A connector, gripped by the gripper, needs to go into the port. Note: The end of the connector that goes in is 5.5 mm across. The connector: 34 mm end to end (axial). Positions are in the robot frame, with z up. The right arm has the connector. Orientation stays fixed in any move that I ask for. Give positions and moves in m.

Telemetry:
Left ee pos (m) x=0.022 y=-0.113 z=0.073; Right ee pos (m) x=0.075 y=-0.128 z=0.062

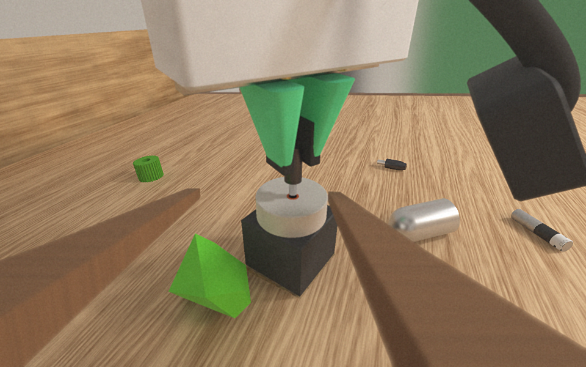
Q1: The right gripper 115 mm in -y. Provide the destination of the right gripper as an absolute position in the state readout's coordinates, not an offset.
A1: x=0.075 y=-0.243 z=0.062
